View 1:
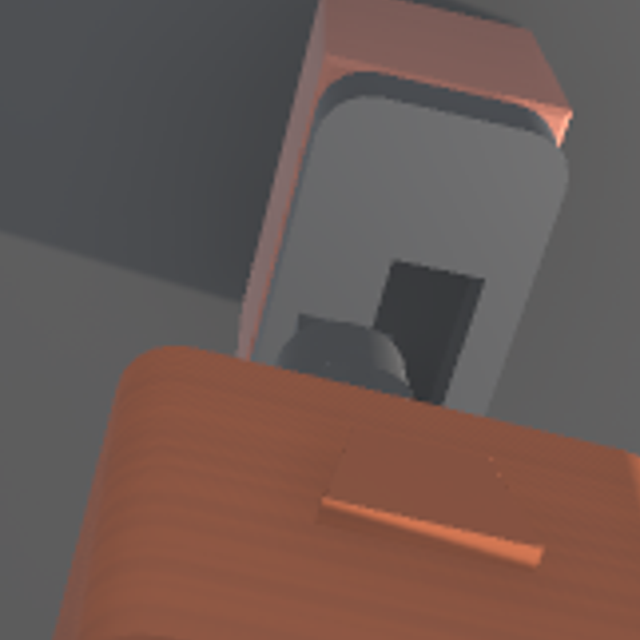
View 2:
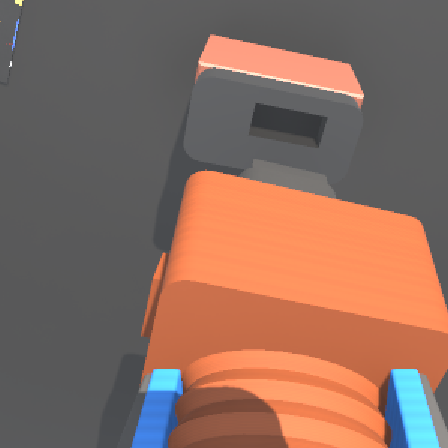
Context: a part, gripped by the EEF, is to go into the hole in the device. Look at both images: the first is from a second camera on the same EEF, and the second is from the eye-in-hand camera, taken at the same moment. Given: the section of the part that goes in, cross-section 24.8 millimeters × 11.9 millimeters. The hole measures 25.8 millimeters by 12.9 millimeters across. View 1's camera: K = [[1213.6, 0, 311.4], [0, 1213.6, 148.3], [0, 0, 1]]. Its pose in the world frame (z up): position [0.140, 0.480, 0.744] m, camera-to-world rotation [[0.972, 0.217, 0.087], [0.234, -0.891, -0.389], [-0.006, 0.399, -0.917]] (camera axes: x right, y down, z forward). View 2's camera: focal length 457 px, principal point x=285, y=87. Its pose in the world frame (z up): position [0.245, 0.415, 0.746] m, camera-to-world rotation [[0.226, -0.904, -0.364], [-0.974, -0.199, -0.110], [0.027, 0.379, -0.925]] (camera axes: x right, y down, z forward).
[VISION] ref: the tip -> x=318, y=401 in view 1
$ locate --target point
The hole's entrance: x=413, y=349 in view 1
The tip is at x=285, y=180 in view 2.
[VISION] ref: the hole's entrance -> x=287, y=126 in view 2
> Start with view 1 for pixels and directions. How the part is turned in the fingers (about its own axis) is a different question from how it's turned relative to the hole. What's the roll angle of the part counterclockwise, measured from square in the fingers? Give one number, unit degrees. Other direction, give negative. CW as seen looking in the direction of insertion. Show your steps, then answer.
Across its tip, its midline runs from x=275, y=391 to x=361, y=412
Square in the fingers, that would run from x=273, y=401 to x=363, y=402
So it's rolled about 15° clockwise
Answer: -15

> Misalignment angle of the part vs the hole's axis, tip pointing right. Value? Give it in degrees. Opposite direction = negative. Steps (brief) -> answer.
Tip at x=318, y=401
30 mm back along its center line: x=319, y=566
If it were straight, that would be at x=317, y=572
The difference has a component of 2.4 px right
At about 9.63 px/mm, that's 2.4 / 9.63 = 0.2 mm
Its back end leans asin(0.2 / 30) = 0° that way
Answer: 0

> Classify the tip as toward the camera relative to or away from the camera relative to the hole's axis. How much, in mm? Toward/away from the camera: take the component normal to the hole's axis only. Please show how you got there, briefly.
View 1: tip at x=318, y=401, hole at x=413, y=349
View 2: tip at x=285, y=180, hole at x=287, y=126
Let g be the gap along the axis, d the offset away from view 1's camera, and s the offset to the right in view 1
s ≈ -13.0 mm
In view 1 it looks 5.1 mm out along the axis: 0.55 g + 0.84 d + 0.06 s = 5.1
In view 2 it looks -2.1 mm across the axis (right is positive): 1.0 d - 0.01 s = -2.1
Solving: g = 14.1 mm, d = -2.2 mm
Answer: Toward, 2.2 mm

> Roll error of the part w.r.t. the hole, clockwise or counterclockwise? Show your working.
Across its tip, its midline runs from x=275, y=391 to x=361, y=412
Matched to the hole, that would run from x=274, y=393 to x=361, y=410
So it's rolled about 2° clockwise
Answer: Clockwise
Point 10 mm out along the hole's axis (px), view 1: x=419, y=391
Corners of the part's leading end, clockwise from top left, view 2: x=255, y=158, x=323, y=174, x=314, y=202, x=247, y=186
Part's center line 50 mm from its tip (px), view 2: x=285, y=301
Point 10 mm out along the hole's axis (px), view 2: x=288, y=140
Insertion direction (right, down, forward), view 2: [-0.03, -0.38, 0.93]
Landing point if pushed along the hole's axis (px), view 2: x=284, y=158
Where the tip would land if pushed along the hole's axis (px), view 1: x=318, y=340

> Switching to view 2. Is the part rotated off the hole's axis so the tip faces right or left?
Right
